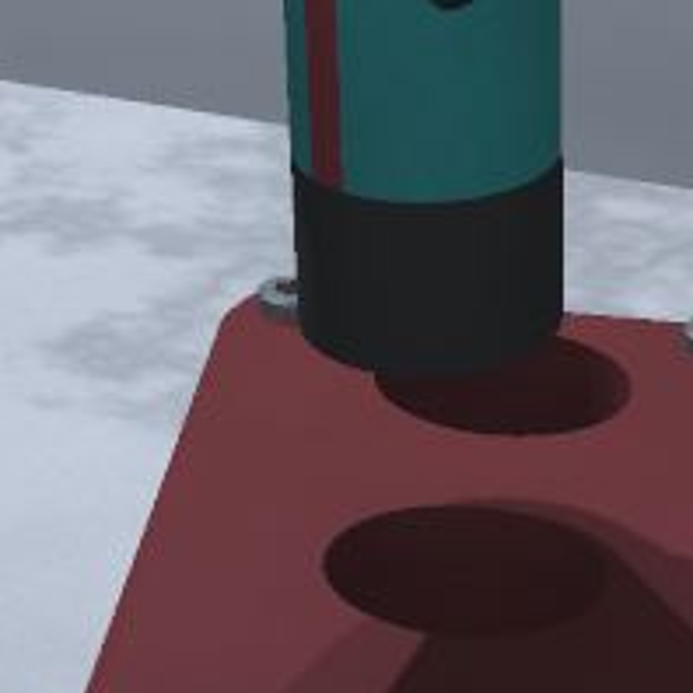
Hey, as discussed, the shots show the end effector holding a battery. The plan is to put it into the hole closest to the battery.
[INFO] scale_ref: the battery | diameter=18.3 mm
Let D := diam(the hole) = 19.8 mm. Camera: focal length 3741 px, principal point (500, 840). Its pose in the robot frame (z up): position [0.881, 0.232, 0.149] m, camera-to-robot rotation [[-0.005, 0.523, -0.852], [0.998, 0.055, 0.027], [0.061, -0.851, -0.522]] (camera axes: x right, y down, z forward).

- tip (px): (430, 321)
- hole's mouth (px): (465, 569)
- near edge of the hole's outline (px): (462, 637)
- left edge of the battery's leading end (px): (298, 322)
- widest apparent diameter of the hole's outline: 286 px
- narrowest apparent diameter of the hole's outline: 131 px
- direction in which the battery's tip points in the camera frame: [0.01, 0.83, 0.56]
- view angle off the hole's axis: 63 degrees
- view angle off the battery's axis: 64 degrees
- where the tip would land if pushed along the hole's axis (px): (420, 509)
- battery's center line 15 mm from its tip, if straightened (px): (442, 114)

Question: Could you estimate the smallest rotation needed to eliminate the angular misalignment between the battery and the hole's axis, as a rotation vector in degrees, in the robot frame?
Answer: [-4, -3, 0]

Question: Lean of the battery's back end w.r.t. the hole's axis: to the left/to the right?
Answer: left

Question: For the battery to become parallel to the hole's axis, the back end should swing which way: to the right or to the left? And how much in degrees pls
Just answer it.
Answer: 4 degrees right

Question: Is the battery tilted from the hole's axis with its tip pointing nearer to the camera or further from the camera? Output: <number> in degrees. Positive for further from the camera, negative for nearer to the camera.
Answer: +3

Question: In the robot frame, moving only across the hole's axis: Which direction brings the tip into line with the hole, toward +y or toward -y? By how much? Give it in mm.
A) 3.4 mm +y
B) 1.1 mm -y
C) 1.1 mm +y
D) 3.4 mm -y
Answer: A

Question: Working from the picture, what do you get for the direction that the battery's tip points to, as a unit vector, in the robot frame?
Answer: [-0.05, 0.07, -1.00]

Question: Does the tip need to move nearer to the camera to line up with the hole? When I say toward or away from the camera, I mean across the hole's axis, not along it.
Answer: yes

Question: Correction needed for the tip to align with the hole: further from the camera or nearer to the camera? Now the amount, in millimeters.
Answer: 8.8 mm nearer
